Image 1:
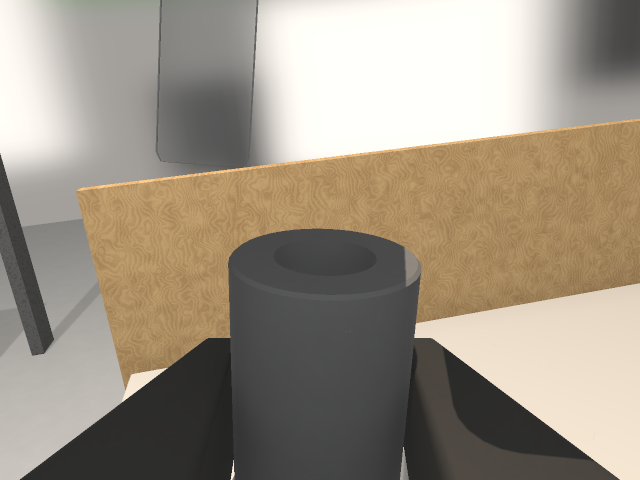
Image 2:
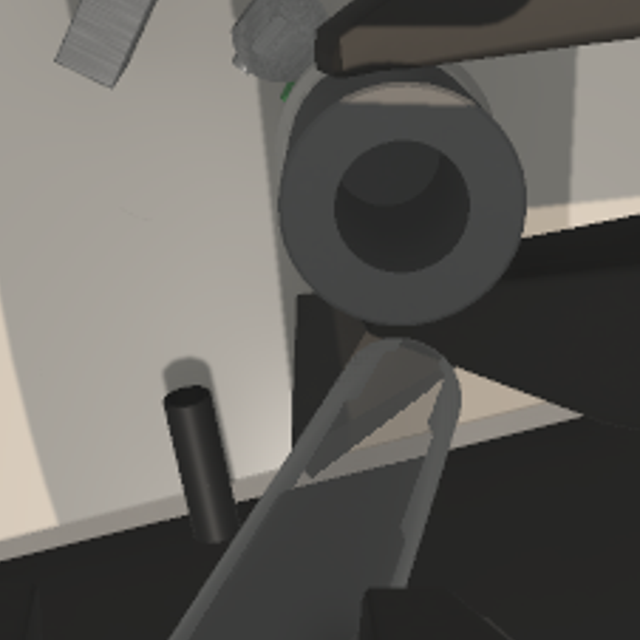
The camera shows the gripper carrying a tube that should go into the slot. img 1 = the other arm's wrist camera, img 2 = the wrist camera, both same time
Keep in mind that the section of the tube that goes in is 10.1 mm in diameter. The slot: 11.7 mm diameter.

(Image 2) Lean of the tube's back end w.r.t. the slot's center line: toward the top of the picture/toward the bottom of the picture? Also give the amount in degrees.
1 degree up
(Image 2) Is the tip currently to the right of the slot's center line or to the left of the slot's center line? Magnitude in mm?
0.0 mm
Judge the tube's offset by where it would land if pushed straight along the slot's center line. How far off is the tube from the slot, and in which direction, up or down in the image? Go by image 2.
13.8 mm down
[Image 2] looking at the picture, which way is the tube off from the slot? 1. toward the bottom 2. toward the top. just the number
1
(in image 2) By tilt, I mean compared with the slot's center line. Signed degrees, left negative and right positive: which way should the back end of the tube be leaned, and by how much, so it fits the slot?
+10°
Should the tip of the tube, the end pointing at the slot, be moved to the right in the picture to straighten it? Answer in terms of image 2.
No
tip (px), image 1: (203, 164)
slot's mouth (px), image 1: (324, 255)
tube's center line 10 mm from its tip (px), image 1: (207, 70)
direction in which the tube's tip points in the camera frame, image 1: [-0.07, 0.99, 0.13]
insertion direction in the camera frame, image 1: [-0.03, 0.95, 0.31]
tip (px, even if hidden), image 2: (401, 393)
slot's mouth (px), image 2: (401, 207)
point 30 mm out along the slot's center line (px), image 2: (425, 289)
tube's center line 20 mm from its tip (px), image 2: (362, 475)
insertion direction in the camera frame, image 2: [0.09, -0.25, 0.96]
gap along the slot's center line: 9.6 mm
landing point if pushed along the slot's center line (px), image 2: (395, 360)
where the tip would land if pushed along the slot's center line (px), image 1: (206, 247)
